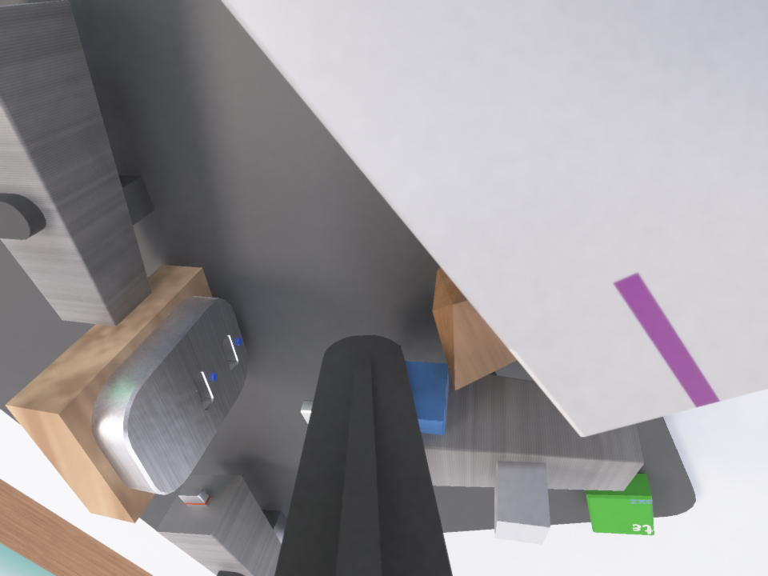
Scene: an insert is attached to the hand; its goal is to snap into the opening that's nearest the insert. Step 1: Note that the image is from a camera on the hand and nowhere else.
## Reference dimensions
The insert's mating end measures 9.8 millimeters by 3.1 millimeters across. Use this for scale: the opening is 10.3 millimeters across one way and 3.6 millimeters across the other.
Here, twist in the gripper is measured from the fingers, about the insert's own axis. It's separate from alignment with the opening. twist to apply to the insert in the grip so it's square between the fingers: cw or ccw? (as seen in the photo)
cw

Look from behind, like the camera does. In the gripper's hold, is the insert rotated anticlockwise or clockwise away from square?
It's rotated anticlockwise by 23.0 degrees.

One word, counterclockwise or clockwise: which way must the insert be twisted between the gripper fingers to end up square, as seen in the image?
clockwise

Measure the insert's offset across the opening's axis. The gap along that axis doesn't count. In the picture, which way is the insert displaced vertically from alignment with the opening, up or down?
Down

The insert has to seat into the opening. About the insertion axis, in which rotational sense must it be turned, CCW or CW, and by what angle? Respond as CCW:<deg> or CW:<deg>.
CW:14.2

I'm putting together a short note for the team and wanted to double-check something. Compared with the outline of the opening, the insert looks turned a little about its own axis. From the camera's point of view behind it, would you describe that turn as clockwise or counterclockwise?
Counterclockwise

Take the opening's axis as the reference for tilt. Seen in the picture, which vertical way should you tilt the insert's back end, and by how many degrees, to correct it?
Down, 2.9°

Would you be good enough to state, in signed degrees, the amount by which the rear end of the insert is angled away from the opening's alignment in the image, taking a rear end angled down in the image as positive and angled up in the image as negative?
-2.9°
